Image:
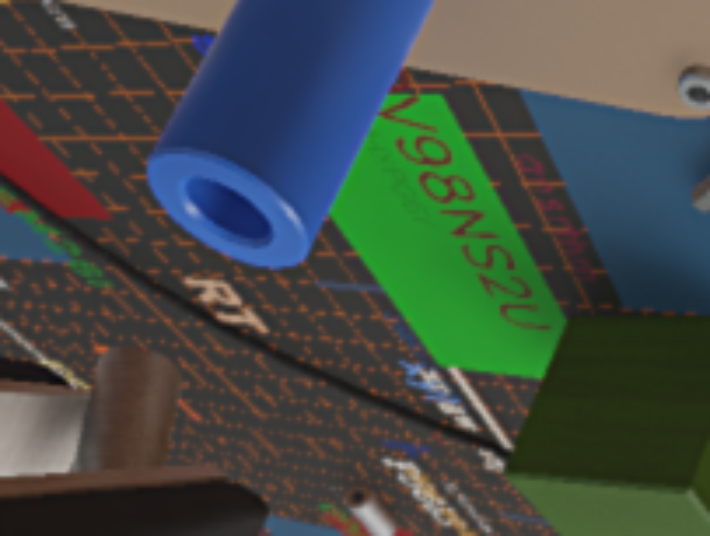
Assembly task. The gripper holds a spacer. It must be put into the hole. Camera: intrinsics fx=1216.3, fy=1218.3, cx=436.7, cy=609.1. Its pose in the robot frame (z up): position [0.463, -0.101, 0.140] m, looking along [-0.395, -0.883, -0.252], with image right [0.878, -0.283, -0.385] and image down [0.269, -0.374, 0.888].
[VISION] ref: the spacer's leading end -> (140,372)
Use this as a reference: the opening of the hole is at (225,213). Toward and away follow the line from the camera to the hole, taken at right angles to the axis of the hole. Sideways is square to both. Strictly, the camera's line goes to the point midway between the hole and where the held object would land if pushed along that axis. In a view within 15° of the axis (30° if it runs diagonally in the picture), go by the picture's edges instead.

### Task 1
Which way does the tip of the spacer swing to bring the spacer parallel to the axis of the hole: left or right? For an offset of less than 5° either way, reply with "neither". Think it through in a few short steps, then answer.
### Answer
Tip at (140,372)
10 mm back along its center line: (118,473)
If it were straight, that would be at (86,474)
The difference has a component of 27.3 px right
At about 12.77 px/mm, that's 27.3 / 12.77 = 2.1 mm
Its rear end leans asin(2.1 / 10) = 12° that way, so its tip points left
=> Right
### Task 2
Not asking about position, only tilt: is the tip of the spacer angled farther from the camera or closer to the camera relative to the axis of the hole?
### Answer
Farther
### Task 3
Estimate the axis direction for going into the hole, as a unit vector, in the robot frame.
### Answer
[0.00, 0.00, -1.00]
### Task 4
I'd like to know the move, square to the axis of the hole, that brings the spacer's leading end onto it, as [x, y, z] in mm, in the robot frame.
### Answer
[0.5, 0.4, 0.0]
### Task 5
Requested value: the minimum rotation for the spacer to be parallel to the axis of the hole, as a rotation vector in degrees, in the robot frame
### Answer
[4, -20, 0]
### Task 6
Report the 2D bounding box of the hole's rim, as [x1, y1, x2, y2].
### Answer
[183, 181, 268, 244]
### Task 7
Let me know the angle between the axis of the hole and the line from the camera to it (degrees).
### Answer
64°
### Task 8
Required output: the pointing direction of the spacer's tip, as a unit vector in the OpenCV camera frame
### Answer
[0.08, -0.90, 0.43]
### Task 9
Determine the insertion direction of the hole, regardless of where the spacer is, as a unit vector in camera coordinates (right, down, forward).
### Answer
[0.39, -0.89, 0.25]
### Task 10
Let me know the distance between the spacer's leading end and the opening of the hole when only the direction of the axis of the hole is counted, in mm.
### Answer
16.4 mm
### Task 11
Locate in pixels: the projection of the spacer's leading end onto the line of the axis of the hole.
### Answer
(142,370)
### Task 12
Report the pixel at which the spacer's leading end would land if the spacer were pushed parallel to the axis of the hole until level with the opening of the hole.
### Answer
(223,215)
